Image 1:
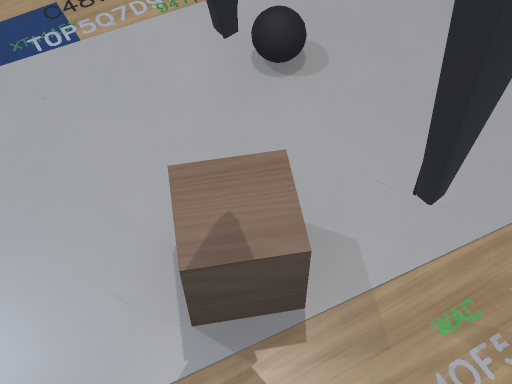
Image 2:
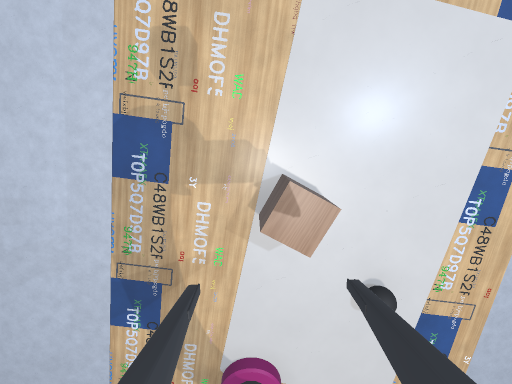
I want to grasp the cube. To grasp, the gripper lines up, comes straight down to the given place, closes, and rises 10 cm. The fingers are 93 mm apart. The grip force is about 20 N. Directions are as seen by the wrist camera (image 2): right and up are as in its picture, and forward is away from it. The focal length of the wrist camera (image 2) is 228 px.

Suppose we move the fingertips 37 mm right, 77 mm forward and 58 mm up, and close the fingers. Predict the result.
The fingers miss it, and close on air.

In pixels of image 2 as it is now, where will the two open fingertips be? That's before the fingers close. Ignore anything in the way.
(257, 195) and (352, 192)

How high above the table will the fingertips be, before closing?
64 mm

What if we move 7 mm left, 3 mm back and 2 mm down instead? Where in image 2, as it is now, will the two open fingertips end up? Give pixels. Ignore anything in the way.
(187, 292) and (337, 287)

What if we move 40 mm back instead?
(178, 325) and (381, 318)

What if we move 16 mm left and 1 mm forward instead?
(175, 287) and (320, 282)

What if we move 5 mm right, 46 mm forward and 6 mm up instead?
(219, 258) and (330, 254)

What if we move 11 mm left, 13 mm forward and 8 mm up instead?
(189, 268) and (323, 264)

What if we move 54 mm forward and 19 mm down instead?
(215, 283) and (321, 280)

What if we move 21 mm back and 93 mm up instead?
(190, 132) and (362, 127)

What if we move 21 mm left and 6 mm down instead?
(166, 296) and (312, 292)
